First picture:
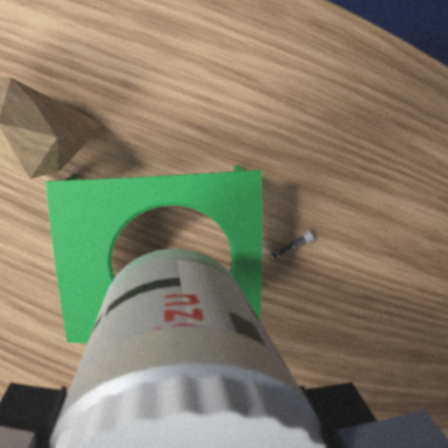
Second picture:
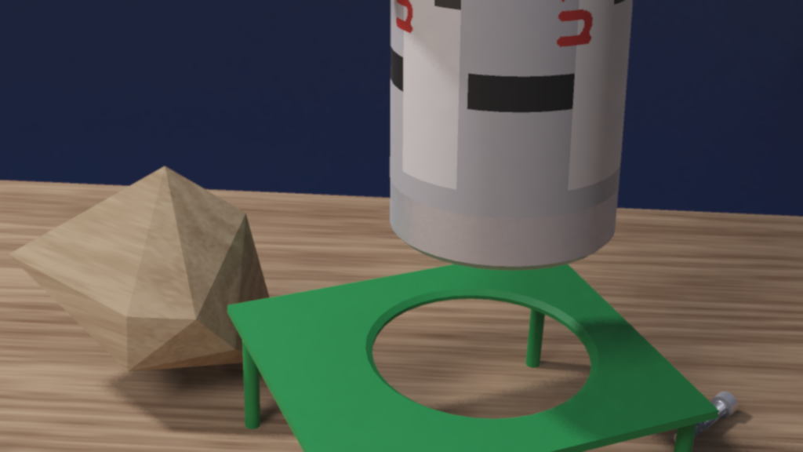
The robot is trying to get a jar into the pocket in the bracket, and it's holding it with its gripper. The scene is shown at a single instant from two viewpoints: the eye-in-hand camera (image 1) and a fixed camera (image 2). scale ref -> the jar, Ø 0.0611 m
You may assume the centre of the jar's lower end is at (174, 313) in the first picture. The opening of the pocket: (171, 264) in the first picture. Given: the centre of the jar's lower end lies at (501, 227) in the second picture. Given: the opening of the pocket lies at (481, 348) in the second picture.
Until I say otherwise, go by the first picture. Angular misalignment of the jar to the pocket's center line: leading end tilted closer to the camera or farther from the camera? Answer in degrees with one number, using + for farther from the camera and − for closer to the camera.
6
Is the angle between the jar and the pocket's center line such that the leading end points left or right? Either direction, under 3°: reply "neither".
neither
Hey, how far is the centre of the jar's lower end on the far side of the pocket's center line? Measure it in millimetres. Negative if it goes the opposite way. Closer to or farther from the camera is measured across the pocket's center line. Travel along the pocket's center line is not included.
6.3
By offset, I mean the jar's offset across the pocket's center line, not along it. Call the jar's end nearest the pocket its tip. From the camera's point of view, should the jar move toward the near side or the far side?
Toward the near side.
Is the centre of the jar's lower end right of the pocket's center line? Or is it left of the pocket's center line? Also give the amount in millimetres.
0.0 mm
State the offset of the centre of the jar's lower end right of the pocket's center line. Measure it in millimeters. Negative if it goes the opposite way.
0.0
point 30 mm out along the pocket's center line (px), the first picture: (172, 288)
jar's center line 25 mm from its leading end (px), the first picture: (176, 338)
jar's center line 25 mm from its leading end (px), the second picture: (505, 140)
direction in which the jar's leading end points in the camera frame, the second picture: [-0.01, 0.93, 0.38]
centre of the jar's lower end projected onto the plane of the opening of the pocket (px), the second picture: (491, 360)
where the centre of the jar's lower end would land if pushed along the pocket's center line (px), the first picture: (172, 275)
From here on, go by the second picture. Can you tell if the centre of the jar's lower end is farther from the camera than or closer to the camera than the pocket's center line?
closer
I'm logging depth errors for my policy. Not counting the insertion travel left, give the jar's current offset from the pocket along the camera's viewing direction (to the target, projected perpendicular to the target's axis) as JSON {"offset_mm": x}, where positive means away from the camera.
{"offset_mm": -5.6}
